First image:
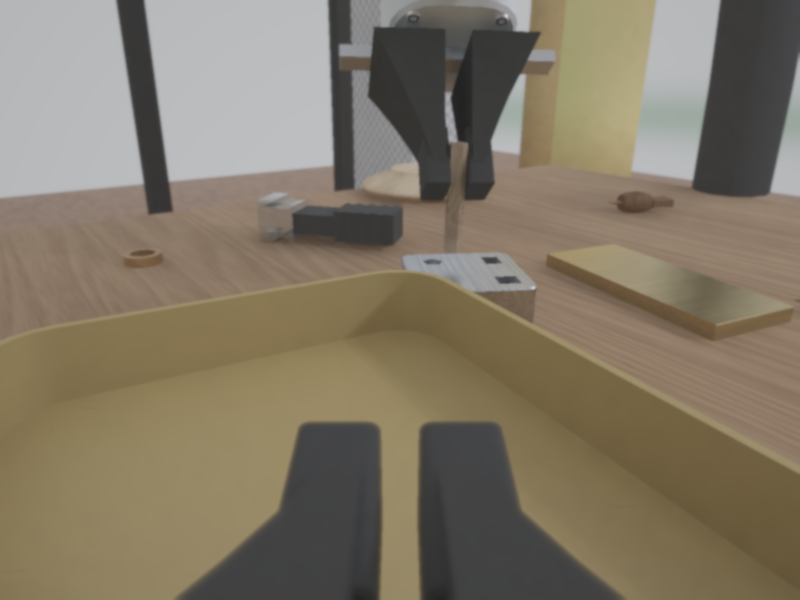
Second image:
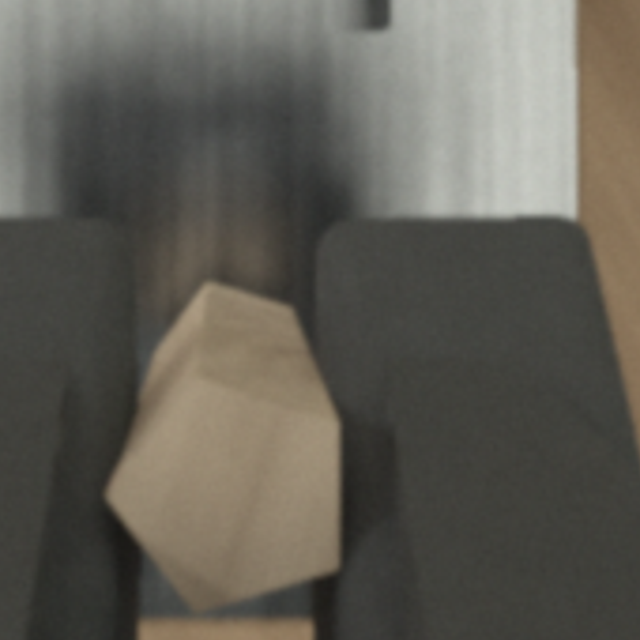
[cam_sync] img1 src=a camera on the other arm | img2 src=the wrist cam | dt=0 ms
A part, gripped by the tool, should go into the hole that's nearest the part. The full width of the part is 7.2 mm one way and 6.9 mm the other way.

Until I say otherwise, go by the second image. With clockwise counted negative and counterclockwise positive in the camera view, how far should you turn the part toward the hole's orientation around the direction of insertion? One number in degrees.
+18°
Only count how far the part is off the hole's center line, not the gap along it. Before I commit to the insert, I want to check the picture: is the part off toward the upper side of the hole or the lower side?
It's off toward the upper side in the picture.
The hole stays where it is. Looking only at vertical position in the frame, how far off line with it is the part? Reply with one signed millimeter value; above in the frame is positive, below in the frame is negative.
+4.9 mm
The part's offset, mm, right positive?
-7.0 mm
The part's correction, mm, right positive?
7.0 mm
